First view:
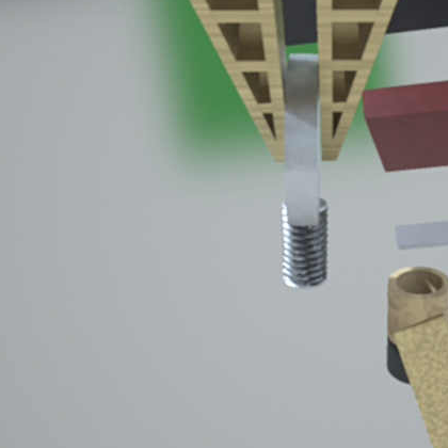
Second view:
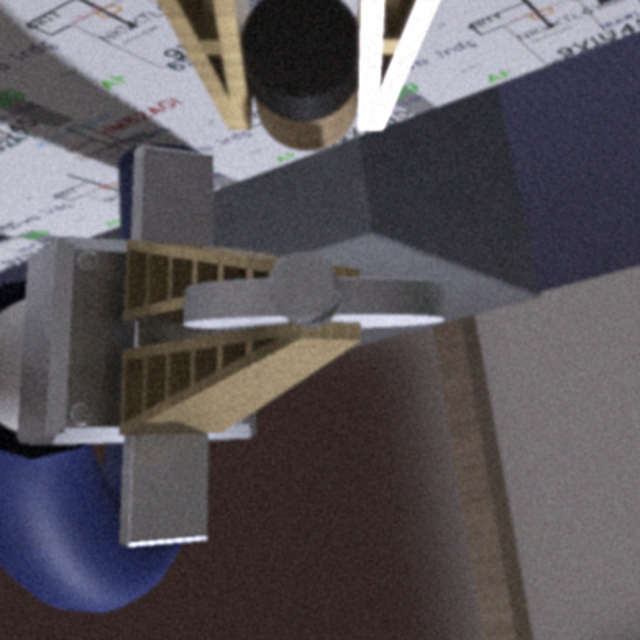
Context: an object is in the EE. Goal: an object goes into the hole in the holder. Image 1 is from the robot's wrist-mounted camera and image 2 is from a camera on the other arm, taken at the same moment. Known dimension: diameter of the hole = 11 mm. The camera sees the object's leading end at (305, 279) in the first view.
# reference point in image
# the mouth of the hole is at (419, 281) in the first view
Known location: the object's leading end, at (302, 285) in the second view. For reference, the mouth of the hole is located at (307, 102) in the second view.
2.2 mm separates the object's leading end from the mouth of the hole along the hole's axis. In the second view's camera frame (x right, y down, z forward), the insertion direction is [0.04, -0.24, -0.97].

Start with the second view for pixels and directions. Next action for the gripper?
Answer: Move the object 26.0 mm toward the top of the picture. Then push it straight in.
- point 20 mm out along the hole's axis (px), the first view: (422, 201)
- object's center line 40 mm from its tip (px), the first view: (304, 103)
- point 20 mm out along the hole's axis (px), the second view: (310, 141)
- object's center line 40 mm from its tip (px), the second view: (316, 308)
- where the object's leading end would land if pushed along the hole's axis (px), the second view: (301, 283)
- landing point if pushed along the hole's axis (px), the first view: (305, 287)

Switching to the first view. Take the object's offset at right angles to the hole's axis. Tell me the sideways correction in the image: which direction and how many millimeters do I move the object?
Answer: Right, 25.9 mm

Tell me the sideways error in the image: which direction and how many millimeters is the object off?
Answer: Left, 25.9 mm

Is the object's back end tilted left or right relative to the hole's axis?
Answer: right

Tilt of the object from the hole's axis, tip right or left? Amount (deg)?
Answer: left, 2 degrees
